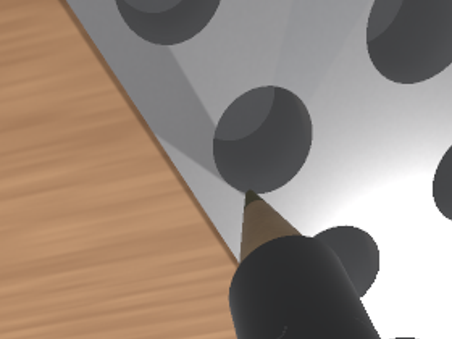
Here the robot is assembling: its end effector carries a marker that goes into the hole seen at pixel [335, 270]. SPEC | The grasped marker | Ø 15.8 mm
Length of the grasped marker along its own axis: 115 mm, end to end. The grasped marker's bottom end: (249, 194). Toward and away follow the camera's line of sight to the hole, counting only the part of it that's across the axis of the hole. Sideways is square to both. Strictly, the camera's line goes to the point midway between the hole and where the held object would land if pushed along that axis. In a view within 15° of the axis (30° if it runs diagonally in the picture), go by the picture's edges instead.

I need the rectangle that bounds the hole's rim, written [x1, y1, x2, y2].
[291, 225, 380, 311]

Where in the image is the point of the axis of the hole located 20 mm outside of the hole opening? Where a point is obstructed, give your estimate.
(364, 318)

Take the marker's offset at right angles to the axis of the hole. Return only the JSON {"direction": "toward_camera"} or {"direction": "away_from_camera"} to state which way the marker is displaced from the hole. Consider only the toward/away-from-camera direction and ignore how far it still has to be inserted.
{"direction": "toward_camera"}

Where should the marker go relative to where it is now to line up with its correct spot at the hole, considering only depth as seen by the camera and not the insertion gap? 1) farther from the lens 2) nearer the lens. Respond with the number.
1

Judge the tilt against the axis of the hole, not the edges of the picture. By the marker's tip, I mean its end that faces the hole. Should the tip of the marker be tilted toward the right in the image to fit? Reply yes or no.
no

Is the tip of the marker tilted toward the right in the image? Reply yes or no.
yes

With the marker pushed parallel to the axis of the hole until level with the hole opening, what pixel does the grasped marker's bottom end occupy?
(249, 193)

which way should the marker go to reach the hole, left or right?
right

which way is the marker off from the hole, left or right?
left

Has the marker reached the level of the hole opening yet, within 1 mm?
Yes

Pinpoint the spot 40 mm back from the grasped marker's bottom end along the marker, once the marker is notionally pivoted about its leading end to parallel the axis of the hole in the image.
(297, 293)

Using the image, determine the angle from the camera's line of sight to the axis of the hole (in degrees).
28 deg

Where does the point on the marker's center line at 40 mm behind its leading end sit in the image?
(289, 300)
